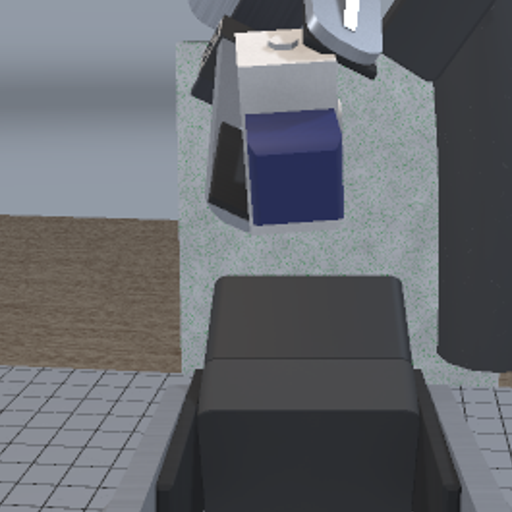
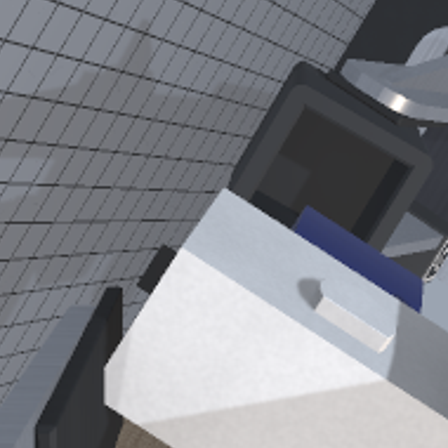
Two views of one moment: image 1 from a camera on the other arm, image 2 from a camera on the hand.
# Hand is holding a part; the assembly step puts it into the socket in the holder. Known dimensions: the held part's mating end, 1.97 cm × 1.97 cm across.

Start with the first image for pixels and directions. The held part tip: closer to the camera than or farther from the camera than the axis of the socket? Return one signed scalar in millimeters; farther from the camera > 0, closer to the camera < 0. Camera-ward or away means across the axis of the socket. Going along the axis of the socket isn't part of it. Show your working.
The first image: tip at (298, 188), socket at (308, 346)
The second image: tip at (331, 287), socket at (326, 189)
Let g be the gap along the axis, d the offset away from the first image's camera, and s the offset to the right in the first image
s ≈ -2.1 mm
In the first image it looks 32.5 mm out along the axis: 0.67 g - 0.74 d - 0.01 s = 32.5
In the second image it looks -0.1 mm across the axis (right is positive): -0.84 d + 0.54 s = -0.1
Solving: g = 47.1 mm, d = -1.2 mm
=> -1.2

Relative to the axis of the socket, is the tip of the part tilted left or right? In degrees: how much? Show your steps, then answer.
Tip at (298, 188)
30 mm back along its center line: (287, 130)
If it were straight, that would be at (299, 119)
The difference has a component of 11.3 px left
At about 4.27 px/mm, that's 11.3 / 4.27 = 2.6 mm
Its tail end leans asin(2.6 / 30) = 5° that way, so its tip points right
=> right, 5 deg

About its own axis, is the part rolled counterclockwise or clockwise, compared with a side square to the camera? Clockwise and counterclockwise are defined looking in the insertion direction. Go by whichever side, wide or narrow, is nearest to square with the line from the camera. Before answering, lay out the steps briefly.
Across its tip, its midline runs from (258, 191) to (337, 185)
Square to the camera, that would run from (259, 195) to (336, 181)
So it's rolled about 6° counterclockwise
=> counterclockwise

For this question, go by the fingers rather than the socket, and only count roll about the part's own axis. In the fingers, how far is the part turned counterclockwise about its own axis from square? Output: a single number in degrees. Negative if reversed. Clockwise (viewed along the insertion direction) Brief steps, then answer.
Across its tip, its midline runs from (258, 191) to (337, 185)
Square in the fingers, that would run from (263, 172) to (332, 203)
So it's rolled about 31° clockwise
=> -31

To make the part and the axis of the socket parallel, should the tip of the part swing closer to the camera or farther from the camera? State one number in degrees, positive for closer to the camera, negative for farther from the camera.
-5

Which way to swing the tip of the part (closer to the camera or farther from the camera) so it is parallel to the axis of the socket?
farther

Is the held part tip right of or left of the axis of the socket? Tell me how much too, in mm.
left, 2.1 mm
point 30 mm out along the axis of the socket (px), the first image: (308, 241)
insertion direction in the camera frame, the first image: [0.00, 0.55, -0.84]
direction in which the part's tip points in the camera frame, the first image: [0.09, 0.47, -0.88]
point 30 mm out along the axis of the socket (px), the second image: (328, 236)
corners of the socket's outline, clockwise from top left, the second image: (304, 107), (409, 167), (347, 268), (244, 209)
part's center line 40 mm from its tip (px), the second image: (292, 416)
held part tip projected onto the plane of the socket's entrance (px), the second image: (326, 201)
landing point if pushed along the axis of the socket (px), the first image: (295, 341)
